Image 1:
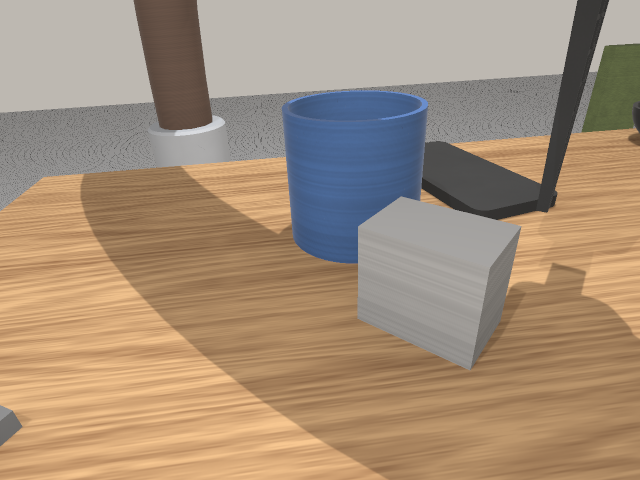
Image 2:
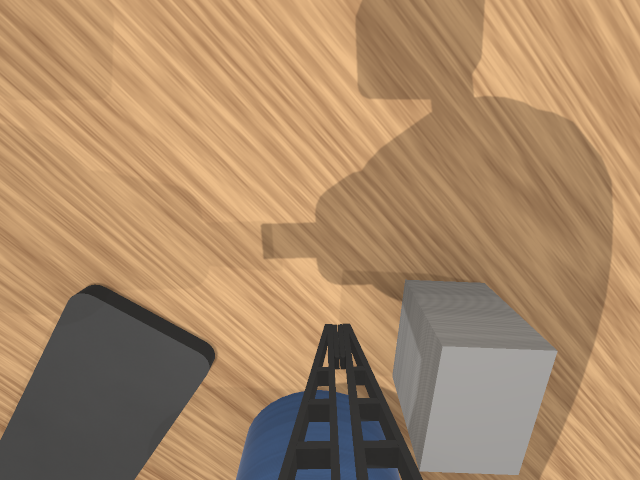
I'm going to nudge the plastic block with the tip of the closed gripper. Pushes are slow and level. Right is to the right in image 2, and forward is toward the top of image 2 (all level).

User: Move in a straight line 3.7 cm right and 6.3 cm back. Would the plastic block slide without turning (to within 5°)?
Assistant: No.

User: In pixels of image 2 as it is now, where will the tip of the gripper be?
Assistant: [425, 466]

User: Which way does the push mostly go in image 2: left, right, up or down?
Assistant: down

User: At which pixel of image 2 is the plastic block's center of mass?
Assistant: [455, 366]
